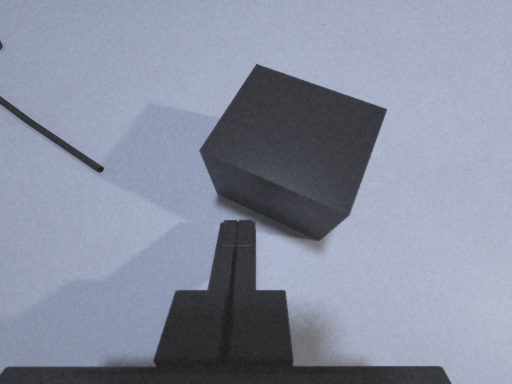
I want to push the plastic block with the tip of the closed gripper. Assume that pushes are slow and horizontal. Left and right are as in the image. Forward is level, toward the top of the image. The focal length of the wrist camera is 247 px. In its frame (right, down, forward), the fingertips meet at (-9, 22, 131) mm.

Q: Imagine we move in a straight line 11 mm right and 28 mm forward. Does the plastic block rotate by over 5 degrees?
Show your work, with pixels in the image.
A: The push goes from (238, 234) to (259, 185).
In the image, it goes mostly up.
The center of mass is at (289, 157). Projected to the push's height, it's at (287, 169).
The push's line passes left of the center of mass.
Pushing up, left of the center of mass, turns it clockwise.
Answer: Yes

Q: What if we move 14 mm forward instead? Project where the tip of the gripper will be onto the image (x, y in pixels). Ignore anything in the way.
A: (239, 209)
